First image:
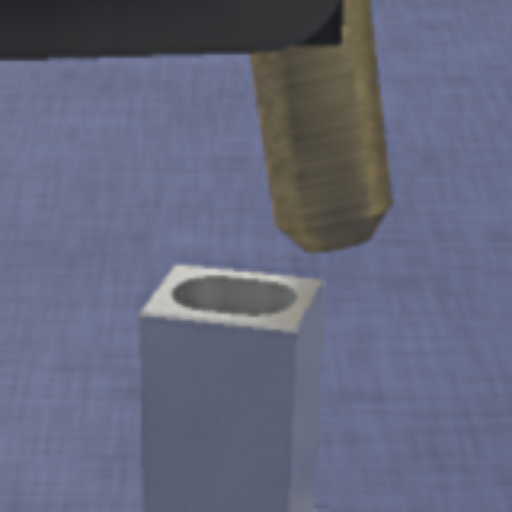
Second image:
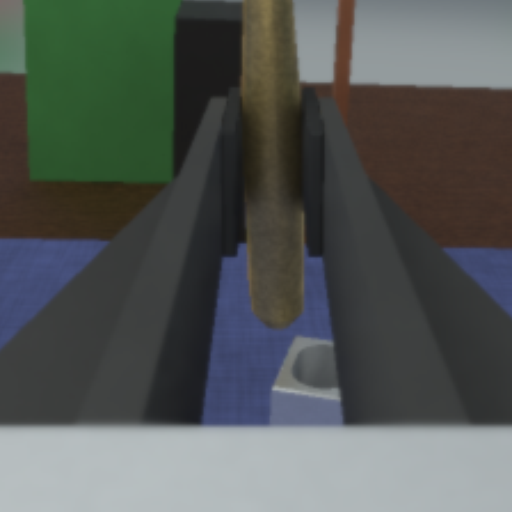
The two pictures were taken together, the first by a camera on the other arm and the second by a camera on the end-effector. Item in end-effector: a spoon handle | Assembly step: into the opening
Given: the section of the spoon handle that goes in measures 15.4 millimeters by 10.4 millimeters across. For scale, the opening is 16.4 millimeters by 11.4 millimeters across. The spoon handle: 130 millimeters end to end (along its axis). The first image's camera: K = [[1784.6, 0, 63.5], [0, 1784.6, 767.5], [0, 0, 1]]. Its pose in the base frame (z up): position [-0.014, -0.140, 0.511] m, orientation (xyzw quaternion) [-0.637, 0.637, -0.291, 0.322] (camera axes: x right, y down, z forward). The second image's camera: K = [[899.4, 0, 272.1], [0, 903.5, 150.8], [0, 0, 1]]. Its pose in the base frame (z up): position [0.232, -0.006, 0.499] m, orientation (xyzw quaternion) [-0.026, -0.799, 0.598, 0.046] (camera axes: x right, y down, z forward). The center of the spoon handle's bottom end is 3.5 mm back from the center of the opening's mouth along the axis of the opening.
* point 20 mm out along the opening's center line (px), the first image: (236, 139)
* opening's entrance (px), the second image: (324, 365)
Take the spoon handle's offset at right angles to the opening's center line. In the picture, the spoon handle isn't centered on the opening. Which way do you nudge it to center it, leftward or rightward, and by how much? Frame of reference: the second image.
Rightward, 10 mm
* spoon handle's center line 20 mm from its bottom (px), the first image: (316, 85)
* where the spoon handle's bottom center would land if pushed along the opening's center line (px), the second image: (276, 331)
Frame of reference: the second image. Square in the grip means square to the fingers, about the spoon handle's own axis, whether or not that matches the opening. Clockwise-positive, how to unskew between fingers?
+7°
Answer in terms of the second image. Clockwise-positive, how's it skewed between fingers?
-7°
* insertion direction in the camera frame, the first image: [0.04, 0.78, 0.62]
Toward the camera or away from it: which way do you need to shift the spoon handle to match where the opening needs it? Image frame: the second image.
Toward
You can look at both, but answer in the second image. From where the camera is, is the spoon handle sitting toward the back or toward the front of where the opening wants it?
back
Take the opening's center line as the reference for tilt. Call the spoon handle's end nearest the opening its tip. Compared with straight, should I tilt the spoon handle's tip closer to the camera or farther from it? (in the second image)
Closer to the camera.
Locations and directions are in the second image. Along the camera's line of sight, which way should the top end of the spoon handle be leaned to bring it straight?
Away from the camera
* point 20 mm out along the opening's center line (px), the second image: (330, 266)
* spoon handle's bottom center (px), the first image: (337, 242)
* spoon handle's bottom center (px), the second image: (277, 315)
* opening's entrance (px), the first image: (233, 295)
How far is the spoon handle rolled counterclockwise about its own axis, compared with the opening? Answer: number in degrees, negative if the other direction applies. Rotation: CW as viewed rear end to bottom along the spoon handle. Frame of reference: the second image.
20
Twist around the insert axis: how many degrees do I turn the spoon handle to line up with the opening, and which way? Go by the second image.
20°, clockwise
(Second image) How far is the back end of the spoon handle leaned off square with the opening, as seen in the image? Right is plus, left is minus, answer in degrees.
-3°
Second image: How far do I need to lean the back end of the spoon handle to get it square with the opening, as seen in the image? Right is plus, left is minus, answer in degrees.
3°
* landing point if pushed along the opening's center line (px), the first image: (335, 268)
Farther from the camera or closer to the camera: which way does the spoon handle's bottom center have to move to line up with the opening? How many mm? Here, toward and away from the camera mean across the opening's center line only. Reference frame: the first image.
closer, 9 mm
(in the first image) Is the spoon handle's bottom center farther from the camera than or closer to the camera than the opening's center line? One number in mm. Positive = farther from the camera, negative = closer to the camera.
9
